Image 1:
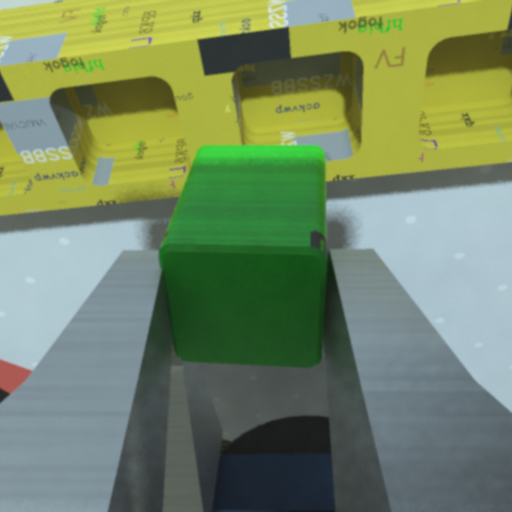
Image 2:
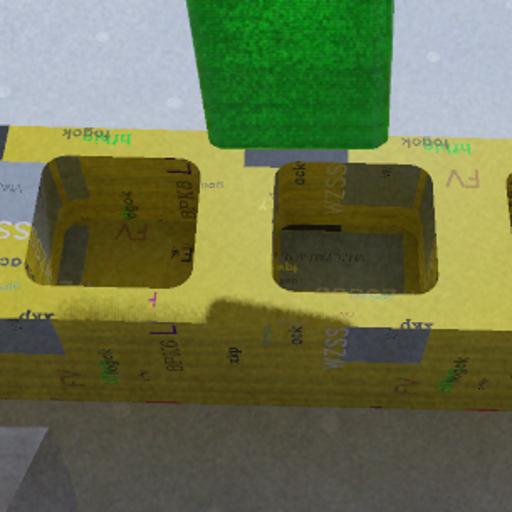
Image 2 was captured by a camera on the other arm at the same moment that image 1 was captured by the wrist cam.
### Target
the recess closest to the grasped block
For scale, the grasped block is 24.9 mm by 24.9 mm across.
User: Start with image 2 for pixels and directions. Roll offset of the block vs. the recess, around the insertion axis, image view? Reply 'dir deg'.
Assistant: cw 4
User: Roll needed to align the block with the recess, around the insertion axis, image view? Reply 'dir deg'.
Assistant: ccw 4
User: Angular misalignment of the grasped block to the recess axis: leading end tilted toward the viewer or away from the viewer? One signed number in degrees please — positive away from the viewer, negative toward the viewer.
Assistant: -12
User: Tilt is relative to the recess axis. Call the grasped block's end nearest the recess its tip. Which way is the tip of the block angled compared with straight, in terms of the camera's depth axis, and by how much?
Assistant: Toward the camera, 12°
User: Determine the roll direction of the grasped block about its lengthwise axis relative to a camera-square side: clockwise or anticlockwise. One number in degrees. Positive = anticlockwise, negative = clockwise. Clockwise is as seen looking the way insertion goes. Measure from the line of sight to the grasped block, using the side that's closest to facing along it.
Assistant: -7
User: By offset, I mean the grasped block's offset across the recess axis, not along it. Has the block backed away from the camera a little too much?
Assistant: No
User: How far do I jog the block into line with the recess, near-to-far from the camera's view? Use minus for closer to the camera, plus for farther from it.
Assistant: +1.1 mm
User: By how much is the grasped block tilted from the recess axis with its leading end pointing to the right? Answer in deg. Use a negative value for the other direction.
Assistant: 6
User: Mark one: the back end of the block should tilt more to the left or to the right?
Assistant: right
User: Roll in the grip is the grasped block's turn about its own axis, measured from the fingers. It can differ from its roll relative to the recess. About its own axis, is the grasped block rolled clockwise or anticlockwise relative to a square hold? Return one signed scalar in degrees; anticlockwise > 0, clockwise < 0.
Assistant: 2
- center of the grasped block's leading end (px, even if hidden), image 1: (261, 199)
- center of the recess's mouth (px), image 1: (299, 114)
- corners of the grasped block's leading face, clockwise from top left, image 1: (200, 146), (321, 147), (317, 247), (209, 245)
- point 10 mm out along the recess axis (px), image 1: (302, 141)
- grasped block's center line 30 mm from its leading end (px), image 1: (246, 294)
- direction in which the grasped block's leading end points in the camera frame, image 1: [0.12, -0.61, 0.78]
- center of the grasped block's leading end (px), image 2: (304, 102)
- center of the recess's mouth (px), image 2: (354, 225)
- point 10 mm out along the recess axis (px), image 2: (359, 185)
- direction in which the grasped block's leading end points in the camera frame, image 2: [0.06, 0.59, 0.81]
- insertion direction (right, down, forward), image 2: [-0.02, 0.41, 0.91]
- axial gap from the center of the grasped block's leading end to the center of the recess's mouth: 27.1 mm
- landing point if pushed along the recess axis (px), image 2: (300, 226)
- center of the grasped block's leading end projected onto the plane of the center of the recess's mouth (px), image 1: (258, 121)
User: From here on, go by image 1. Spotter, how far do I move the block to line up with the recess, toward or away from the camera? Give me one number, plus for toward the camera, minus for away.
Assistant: +0.6 mm
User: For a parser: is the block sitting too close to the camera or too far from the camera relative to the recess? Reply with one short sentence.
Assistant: It is too far from the camera.
